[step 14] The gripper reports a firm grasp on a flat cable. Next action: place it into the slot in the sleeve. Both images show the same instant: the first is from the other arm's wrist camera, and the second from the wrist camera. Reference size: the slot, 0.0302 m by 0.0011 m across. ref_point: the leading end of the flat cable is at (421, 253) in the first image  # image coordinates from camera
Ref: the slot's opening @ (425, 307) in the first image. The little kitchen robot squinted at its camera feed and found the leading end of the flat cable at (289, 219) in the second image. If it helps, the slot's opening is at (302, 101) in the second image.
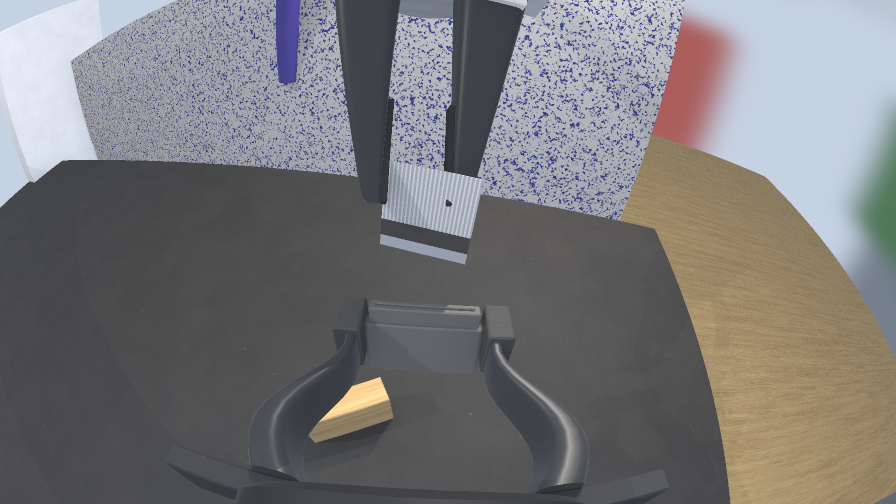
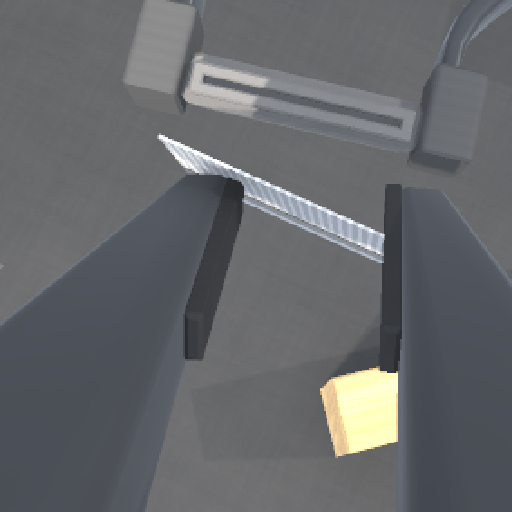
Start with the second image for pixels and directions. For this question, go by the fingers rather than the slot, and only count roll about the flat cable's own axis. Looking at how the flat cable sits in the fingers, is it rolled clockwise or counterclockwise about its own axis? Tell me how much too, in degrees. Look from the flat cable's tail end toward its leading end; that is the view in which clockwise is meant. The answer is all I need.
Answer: Clockwise, 20 deg

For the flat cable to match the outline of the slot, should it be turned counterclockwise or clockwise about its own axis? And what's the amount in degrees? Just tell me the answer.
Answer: Counterclockwise, 11 deg

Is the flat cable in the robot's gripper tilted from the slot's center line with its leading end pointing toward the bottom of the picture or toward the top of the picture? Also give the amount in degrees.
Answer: Down, 10 deg

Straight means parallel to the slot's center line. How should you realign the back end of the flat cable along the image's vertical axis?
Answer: Tilt it down

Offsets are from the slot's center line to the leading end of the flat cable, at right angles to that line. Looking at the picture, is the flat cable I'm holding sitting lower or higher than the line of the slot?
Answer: lower

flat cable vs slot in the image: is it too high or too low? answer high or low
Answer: low
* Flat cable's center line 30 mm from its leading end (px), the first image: (433, 169)
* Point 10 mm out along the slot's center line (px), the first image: (427, 278)
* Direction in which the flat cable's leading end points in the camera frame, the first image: [-0.15, 0.82, 0.55]
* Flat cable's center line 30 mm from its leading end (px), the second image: (275, 187)
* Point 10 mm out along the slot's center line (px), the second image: (301, 98)
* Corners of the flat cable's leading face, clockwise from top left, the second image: (198, 176), (383, 259), (381, 263), (196, 180)
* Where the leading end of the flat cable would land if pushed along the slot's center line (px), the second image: (291, 215)
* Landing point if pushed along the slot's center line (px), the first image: (420, 279)

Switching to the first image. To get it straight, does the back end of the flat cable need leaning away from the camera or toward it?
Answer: Away from the camera

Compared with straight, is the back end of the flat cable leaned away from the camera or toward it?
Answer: Toward the camera
